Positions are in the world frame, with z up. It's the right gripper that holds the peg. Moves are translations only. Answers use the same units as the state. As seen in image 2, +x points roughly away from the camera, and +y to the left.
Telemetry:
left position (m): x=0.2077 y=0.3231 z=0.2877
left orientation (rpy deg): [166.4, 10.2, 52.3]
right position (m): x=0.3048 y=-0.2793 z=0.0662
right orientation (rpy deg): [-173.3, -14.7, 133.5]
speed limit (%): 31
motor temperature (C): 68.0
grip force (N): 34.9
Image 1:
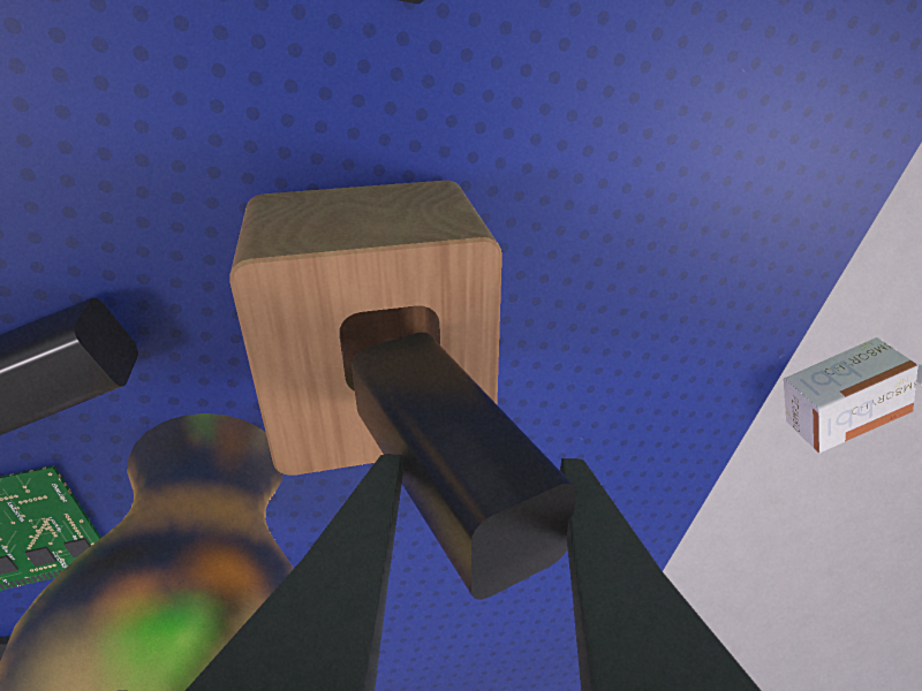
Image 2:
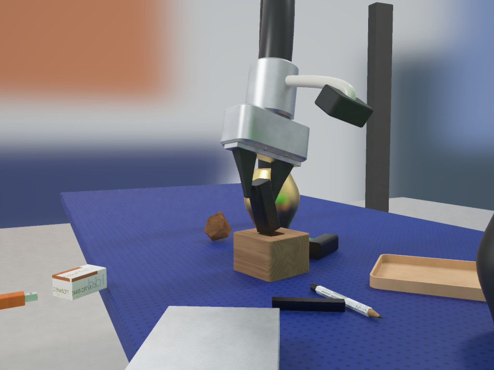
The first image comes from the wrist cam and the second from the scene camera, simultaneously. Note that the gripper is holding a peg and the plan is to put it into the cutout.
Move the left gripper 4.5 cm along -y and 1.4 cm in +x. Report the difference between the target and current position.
x=0.0140 y=-0.0450 z=0.0000
